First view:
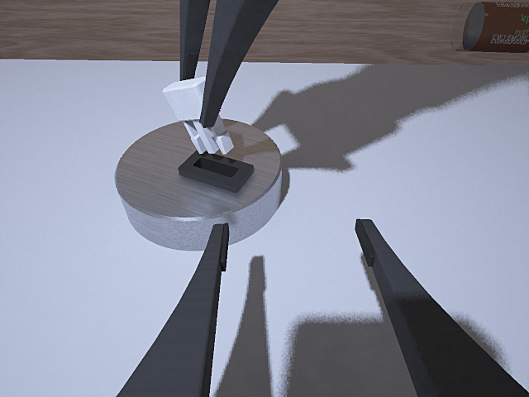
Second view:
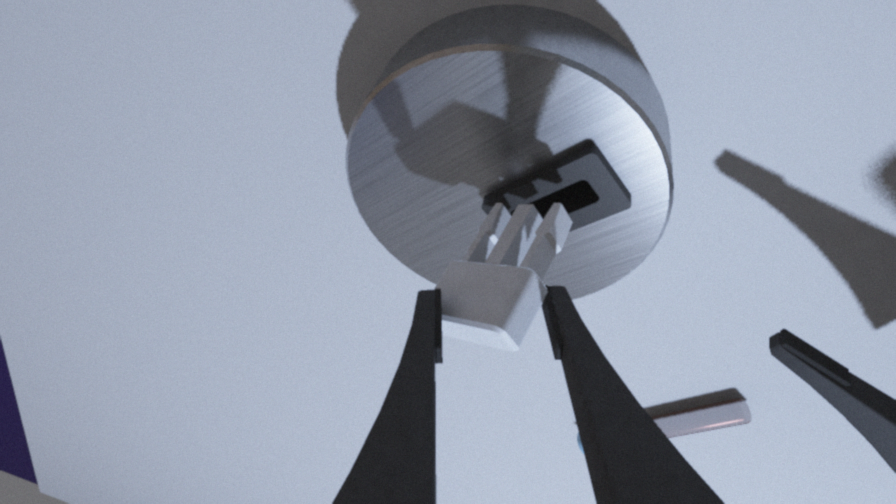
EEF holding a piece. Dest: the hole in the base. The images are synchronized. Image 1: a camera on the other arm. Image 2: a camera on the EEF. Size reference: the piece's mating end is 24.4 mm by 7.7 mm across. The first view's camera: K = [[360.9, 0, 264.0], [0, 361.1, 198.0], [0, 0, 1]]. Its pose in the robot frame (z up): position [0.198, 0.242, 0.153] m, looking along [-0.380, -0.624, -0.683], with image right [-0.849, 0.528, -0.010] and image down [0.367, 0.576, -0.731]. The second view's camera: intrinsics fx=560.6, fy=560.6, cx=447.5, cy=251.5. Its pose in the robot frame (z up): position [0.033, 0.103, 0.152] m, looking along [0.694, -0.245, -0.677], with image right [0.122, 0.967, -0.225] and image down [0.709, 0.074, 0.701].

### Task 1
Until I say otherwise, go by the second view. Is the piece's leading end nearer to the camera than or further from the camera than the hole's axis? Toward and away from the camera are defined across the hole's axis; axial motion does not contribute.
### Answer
nearer
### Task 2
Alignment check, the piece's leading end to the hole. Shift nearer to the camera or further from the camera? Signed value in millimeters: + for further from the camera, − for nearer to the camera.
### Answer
2.8
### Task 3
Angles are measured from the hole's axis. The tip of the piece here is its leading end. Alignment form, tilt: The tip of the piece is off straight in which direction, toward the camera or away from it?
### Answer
The tip is off straight by 15° toward the camera.
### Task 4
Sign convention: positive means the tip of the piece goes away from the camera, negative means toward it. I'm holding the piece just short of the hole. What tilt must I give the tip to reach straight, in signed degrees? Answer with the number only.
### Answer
15
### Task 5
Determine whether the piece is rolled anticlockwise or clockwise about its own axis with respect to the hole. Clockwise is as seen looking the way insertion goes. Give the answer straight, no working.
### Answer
clockwise
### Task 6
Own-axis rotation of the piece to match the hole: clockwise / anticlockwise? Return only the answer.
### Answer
anticlockwise
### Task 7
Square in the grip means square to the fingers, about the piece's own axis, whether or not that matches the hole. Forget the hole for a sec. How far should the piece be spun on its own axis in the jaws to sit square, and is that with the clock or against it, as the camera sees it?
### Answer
36 degrees with the clock
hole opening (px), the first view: (215, 167)
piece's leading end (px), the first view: (216, 150)
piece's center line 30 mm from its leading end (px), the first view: (191, 100)
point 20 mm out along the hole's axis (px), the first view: (211, 136)
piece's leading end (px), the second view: (532, 212)
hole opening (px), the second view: (553, 206)
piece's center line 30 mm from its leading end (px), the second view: (482, 301)
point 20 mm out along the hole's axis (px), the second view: (545, 256)
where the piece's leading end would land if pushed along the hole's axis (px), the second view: (535, 196)
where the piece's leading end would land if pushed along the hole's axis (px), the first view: (217, 160)
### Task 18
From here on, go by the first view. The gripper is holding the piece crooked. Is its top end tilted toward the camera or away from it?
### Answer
away
